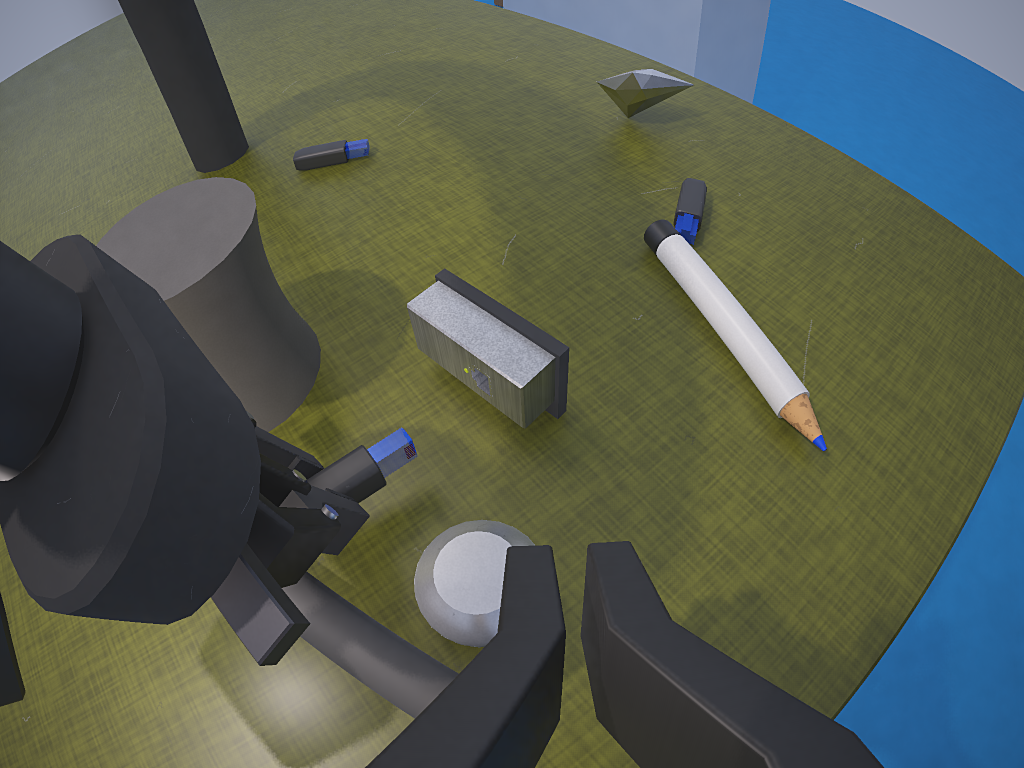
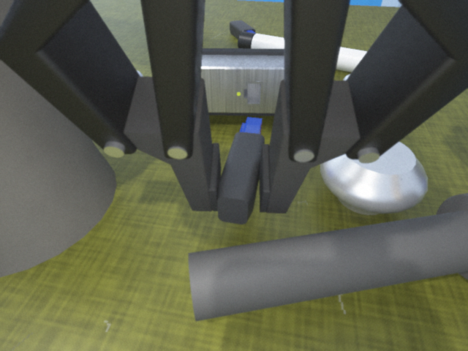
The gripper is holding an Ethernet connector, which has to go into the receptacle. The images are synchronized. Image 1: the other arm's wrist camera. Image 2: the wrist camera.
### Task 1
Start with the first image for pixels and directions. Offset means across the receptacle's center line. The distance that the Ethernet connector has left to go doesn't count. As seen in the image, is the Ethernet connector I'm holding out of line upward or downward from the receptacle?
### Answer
upward
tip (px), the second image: (254, 128)
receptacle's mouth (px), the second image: (254, 94)
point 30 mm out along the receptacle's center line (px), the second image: (255, 122)
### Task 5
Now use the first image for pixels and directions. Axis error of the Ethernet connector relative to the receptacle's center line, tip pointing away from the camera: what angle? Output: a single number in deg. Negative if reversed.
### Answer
-4
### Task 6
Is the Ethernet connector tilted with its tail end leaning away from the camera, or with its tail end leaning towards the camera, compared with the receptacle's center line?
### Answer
away
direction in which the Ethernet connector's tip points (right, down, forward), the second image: [0.19, -0.65, 0.73]
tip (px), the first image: (410, 441)
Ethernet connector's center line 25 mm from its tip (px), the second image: (245, 161)
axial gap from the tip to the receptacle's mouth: 36 mm
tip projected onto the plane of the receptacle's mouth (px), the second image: (252, 92)
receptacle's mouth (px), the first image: (482, 381)
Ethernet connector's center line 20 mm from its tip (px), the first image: (363, 472)
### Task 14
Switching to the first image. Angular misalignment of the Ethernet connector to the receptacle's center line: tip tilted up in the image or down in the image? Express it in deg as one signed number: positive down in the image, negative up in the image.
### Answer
8
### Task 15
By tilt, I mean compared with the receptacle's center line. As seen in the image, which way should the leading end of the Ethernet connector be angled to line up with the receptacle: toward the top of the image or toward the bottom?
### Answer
top
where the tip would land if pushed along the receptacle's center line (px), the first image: (481, 380)
